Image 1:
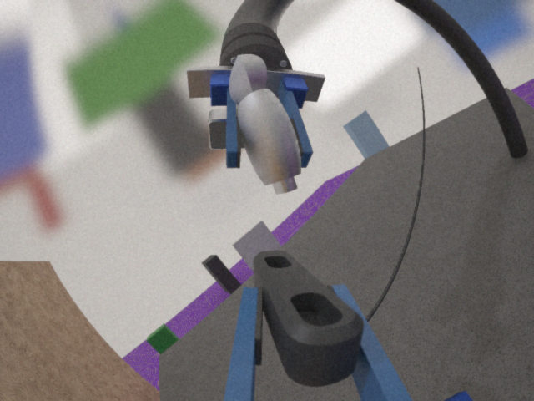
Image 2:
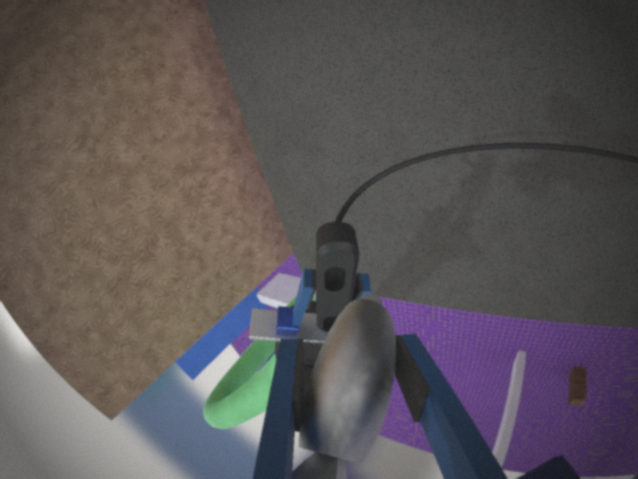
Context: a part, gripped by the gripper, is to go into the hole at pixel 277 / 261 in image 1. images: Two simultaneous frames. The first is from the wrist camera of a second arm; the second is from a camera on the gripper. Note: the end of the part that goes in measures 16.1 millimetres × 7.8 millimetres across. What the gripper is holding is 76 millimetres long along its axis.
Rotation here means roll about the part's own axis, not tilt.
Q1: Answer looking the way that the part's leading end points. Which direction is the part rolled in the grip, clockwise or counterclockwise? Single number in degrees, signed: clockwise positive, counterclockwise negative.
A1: -11.0
